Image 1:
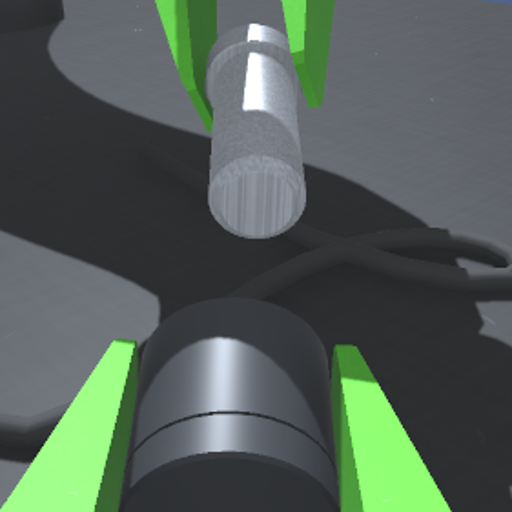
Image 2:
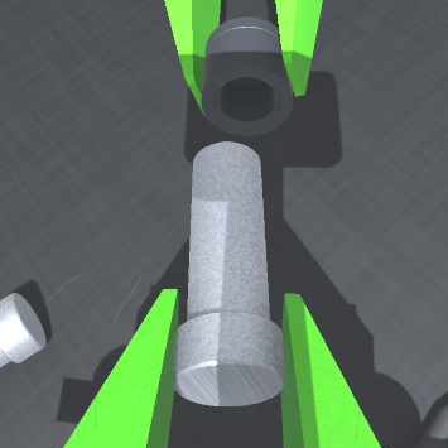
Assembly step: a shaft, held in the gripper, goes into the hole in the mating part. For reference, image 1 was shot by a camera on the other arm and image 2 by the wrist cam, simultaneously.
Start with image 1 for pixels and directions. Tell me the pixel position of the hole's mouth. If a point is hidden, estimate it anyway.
(234, 368)
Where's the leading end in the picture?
(257, 205)
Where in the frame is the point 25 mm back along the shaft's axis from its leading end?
(255, 129)
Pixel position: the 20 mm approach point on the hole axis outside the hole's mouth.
(238, 270)
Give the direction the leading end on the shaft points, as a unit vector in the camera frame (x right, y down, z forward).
[0.02, 0.40, -0.92]
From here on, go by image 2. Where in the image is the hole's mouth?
(246, 103)
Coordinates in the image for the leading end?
(226, 158)
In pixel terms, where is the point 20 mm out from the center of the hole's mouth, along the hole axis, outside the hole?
(246, 155)
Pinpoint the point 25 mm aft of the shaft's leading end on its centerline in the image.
(227, 249)
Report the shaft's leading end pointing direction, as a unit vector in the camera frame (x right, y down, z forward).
[-0.02, -0.71, 0.70]
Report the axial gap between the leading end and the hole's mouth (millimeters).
27.0 mm
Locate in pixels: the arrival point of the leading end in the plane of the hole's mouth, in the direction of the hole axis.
(229, 85)
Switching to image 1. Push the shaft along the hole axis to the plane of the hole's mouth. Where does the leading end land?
(256, 327)
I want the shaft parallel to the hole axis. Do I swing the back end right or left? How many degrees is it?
Right, 1°
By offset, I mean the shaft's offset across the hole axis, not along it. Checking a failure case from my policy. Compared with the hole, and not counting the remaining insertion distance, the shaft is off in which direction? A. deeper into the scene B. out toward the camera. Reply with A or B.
B
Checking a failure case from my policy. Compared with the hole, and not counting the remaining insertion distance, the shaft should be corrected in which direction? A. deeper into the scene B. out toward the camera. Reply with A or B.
A
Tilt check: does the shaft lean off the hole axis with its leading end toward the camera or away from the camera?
Toward
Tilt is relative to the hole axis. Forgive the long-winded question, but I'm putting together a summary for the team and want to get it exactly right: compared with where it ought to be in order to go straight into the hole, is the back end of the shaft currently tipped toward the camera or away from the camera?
Away
